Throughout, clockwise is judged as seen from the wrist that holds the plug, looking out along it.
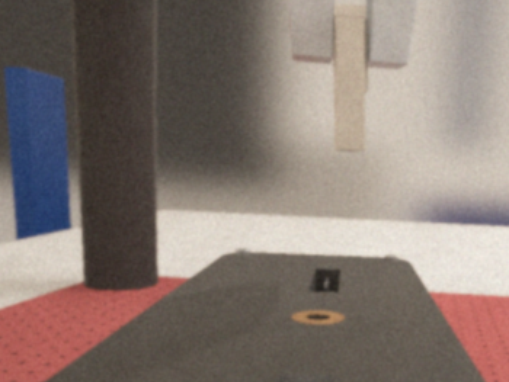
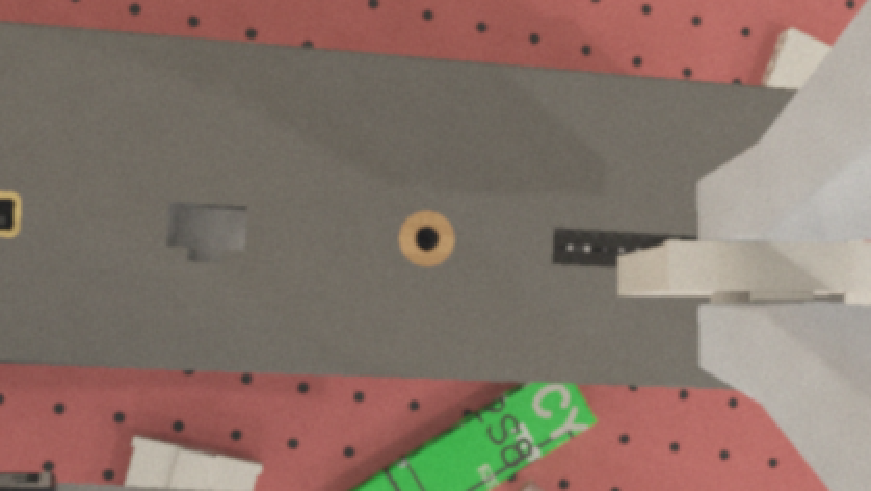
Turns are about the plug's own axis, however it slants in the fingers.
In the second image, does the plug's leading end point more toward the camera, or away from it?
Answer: away
